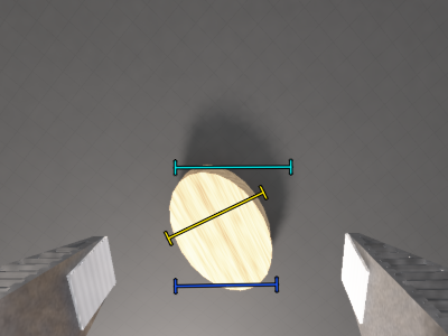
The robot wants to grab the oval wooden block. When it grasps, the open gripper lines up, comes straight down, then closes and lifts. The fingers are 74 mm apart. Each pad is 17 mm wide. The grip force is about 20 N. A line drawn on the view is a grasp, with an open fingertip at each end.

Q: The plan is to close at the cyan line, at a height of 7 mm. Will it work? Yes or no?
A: No
